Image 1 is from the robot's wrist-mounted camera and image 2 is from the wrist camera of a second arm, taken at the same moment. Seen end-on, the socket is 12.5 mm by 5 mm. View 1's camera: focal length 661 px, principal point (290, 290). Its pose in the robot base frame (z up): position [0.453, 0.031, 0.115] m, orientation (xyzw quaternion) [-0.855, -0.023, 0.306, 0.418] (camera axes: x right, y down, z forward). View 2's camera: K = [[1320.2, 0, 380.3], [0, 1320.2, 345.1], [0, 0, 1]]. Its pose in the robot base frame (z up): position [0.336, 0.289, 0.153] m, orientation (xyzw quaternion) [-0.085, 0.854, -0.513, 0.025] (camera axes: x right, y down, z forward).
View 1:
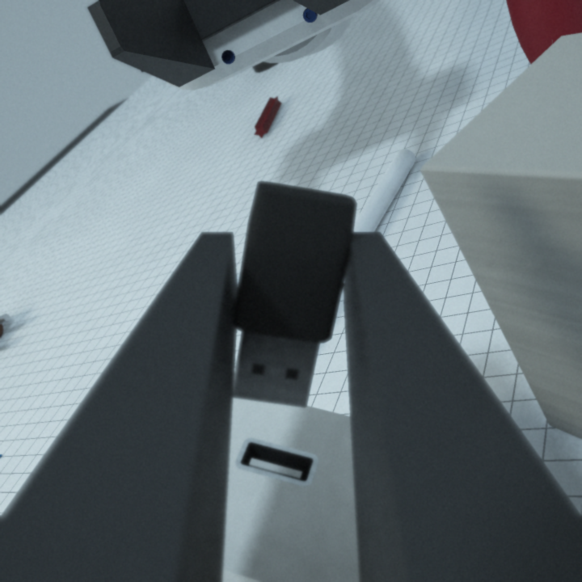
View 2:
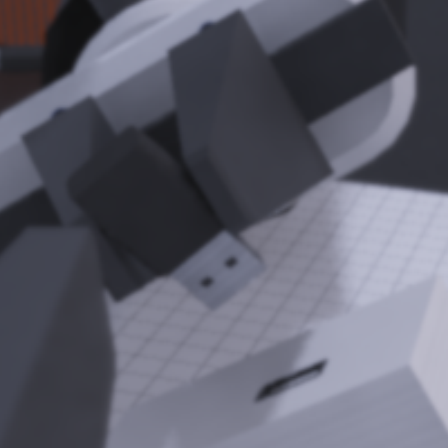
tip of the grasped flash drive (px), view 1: (269, 396)
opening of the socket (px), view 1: (276, 461)
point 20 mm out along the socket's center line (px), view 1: (275, 391)
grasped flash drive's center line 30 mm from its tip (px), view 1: (302, 216)
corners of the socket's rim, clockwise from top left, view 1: (249, 441), (314, 458), (306, 482), (239, 464)
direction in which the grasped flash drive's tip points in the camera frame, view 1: [-0.17, 0.92, 0.34]
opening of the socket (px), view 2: (291, 380)
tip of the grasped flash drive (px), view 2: (237, 284)
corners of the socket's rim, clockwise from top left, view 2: (264, 386), (324, 361), (318, 375), (257, 400)
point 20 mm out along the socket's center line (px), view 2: (231, 285)
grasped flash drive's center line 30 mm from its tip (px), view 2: (117, 175)
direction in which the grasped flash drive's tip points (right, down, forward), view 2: [0.55, 0.53, 0.64]
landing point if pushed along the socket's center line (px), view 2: (295, 377)
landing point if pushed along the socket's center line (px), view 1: (271, 464)

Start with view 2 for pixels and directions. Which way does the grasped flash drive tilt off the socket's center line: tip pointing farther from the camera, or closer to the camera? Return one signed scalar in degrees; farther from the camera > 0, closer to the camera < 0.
21

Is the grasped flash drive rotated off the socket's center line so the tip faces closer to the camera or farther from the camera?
farther

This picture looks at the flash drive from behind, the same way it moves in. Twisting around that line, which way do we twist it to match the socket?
Clockwise.

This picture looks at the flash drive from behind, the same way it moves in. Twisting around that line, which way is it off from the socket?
Counterclockwise.

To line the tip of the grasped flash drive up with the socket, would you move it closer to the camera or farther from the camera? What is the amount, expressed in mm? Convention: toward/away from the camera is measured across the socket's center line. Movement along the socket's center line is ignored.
closer, 0.5 mm

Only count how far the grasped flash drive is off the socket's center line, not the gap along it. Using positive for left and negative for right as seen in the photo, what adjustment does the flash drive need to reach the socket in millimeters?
+1.0 mm

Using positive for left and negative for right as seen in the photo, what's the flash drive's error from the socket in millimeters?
-1.0 mm

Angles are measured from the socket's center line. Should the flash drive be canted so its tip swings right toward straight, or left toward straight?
Left

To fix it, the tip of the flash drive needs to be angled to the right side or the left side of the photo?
It needs to be angled to the left side.
